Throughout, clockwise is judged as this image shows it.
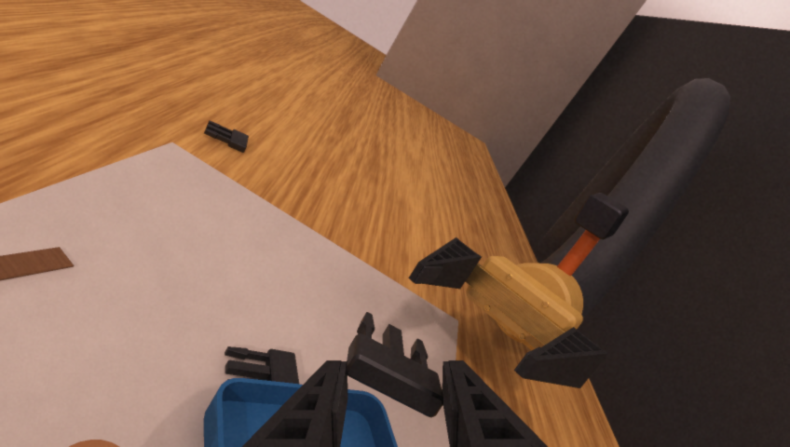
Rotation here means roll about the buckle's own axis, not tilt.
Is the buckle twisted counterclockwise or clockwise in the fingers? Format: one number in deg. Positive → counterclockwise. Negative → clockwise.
-30
